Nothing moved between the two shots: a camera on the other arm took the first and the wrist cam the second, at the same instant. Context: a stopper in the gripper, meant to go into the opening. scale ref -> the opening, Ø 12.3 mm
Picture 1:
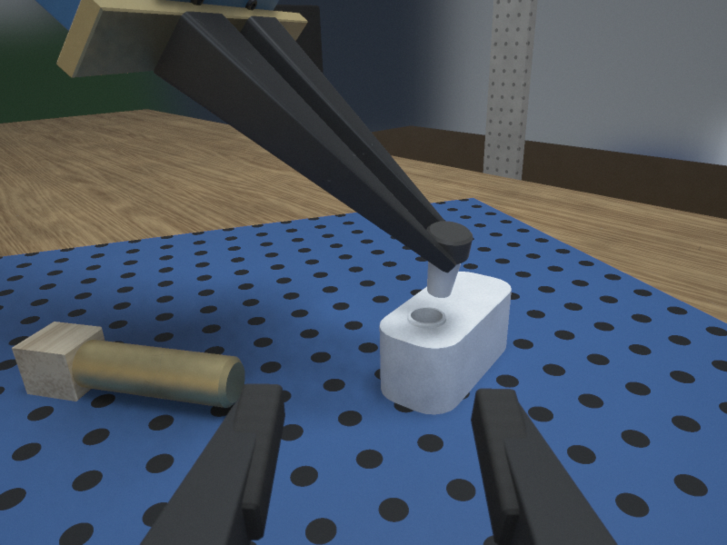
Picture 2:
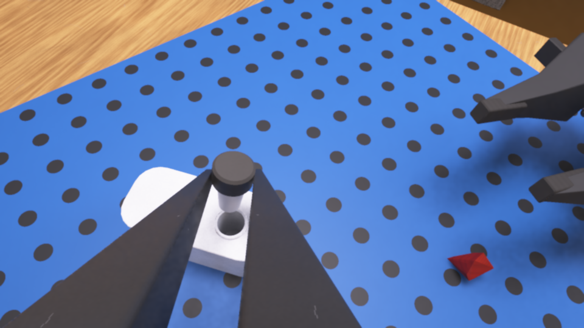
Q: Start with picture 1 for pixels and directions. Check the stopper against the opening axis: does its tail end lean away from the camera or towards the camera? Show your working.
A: If it were straight, the stopper would be seen about 65° from end-on
It's seen about 55° from end-on
Its tail end leans 65 - 55 = 10° towards the camera, so its tip points away from the camera
Answer: towards

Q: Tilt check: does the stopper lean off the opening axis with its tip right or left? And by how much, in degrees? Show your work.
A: Tip at (439, 290)
20 mm back along its center line: (447, 245)
If it were straight, that would be at (440, 240)
The difference has a component of 6.8 px right
At about 2.83 px/mm, that's 6.8 / 2.83 = 2.4 mm
Its tail end leans asin(2.4 / 20) = 7° that way, so its tip points left
Answer: 7 degrees left

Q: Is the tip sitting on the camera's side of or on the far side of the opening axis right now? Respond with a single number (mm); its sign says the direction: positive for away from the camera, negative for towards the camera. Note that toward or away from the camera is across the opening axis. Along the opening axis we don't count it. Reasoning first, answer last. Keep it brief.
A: Picture 1: tip at (439, 290), opening at (426, 315)
Picture 2: tip at (229, 203), opening at (231, 222)
Let g be the gap along the axis, d the offset away from picture 1's camera, and s the offset to the right in picture 1
s ≈ 4.4 mm
In picture 1 it looks 9.4 mm out along the axis: 0.88 g + 0.47 d - 0.01 s = 9.4
In picture 2 it looks 1.1 mm across the axis (right is positive): -1.0 d + 0.07 s = 1.1
Solving: g = 11.2 mm, d = -0.8 mm
Answer: -0.8
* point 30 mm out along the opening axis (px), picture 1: (428, 242)
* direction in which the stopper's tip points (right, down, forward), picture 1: [-0.07, 0.82, 0.56]
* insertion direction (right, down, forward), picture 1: [0.03, 0.92, 0.40]
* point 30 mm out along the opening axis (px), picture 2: (224, 193)
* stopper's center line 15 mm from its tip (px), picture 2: (232, 182)
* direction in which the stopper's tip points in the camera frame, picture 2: [-0.20, 0.62, 0.75]
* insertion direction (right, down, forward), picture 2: [-0.06, 0.51, 0.86]
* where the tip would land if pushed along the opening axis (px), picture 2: (231, 213)
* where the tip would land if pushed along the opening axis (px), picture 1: (438, 316)

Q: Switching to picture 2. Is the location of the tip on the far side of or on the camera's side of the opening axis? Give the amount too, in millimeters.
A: 4.4 mm to the far side
